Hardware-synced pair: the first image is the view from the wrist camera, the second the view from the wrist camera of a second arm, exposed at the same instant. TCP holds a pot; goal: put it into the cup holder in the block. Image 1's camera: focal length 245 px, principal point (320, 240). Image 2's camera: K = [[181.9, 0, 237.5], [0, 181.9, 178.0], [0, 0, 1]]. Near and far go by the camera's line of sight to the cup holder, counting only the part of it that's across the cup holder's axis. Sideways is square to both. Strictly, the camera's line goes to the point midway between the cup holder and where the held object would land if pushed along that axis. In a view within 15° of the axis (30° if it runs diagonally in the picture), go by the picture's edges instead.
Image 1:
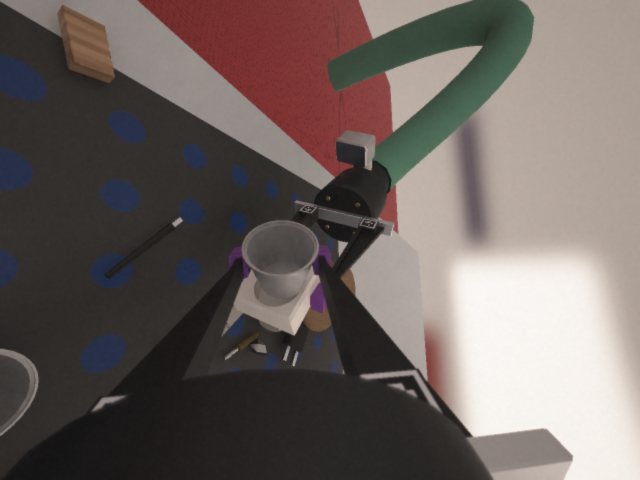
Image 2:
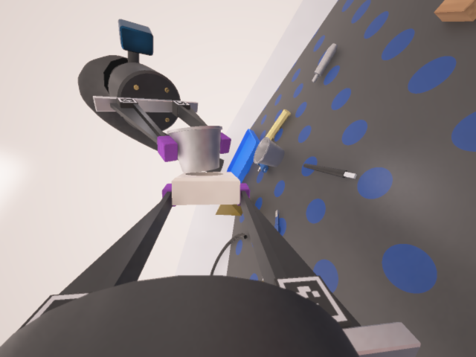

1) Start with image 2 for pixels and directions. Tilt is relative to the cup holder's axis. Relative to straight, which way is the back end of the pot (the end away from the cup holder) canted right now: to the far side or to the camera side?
Camera side
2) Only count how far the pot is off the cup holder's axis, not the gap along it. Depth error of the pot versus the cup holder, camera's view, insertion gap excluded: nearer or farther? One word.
nearer
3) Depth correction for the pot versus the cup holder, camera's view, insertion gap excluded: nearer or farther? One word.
farther
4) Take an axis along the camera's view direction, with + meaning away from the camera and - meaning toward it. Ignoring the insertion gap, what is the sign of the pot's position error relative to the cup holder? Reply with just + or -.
-
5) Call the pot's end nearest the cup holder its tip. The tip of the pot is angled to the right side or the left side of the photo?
It is angled to the right side.
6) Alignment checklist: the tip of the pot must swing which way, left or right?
left
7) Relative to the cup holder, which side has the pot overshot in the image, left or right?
Left
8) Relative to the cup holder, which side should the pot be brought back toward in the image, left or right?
Right
